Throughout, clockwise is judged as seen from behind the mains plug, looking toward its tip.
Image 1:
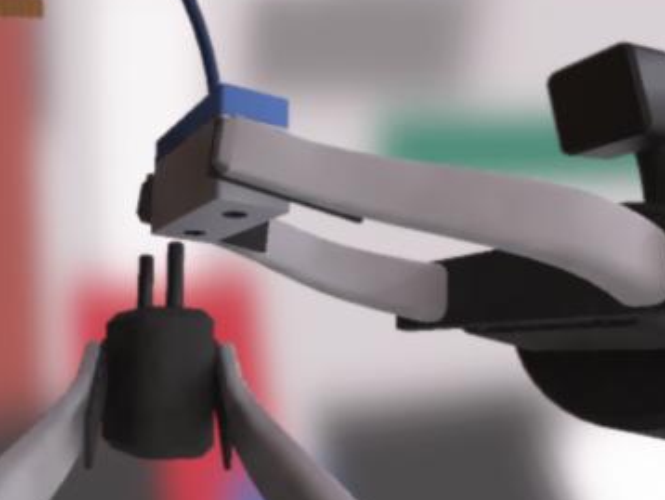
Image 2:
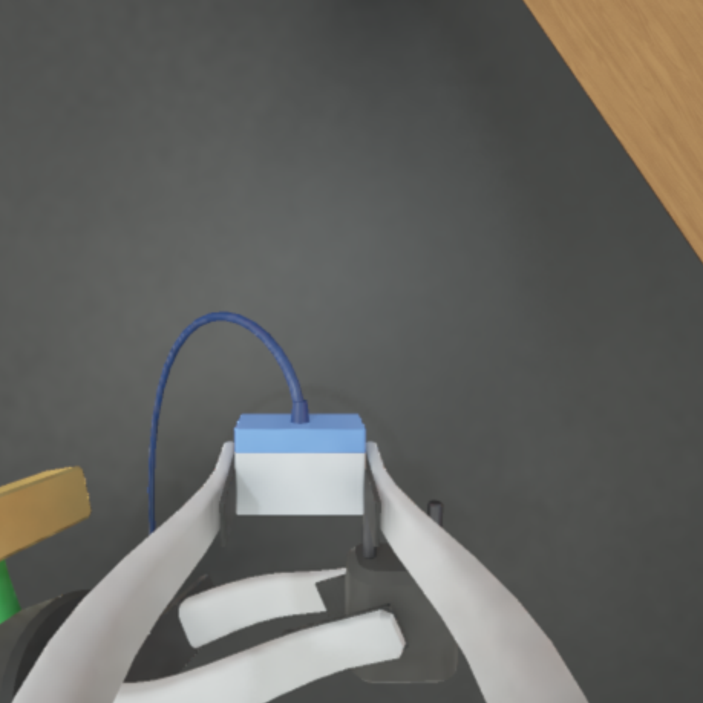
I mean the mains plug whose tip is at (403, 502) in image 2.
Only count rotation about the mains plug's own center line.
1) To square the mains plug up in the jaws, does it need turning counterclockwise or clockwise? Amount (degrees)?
Counterclockwise, 24°
